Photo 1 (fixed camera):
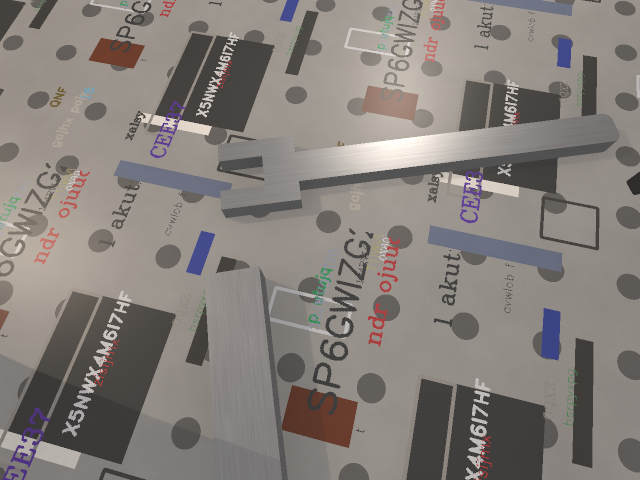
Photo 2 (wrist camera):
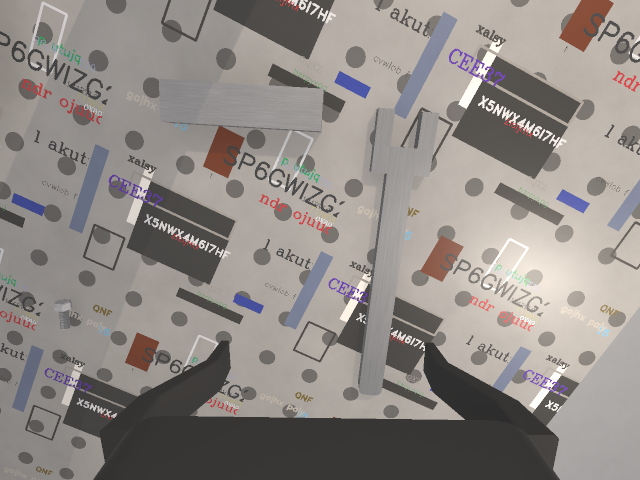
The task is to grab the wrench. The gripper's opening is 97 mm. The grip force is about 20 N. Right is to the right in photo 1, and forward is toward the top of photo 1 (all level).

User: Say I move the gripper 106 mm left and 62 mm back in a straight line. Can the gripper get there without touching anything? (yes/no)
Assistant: yes
